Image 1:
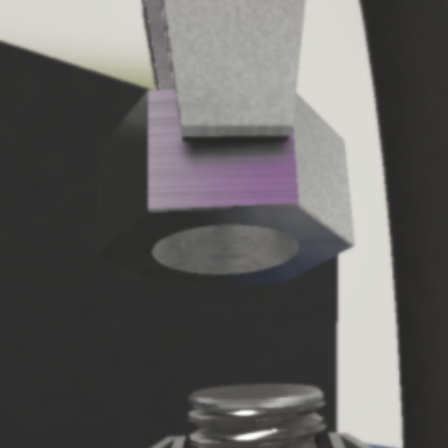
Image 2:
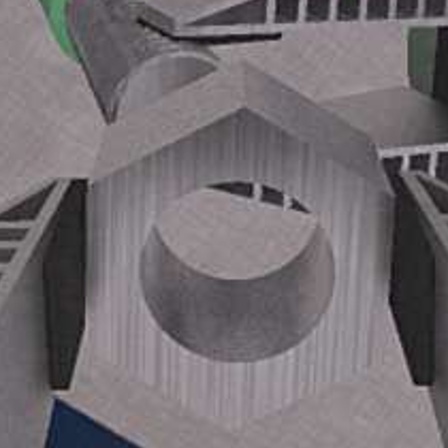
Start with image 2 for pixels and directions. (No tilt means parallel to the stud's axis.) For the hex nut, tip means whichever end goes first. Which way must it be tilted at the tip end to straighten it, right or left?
left

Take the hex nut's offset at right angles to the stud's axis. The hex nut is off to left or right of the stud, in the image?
Right

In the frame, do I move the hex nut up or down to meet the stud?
up

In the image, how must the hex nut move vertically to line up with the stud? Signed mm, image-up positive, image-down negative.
+4.4 mm
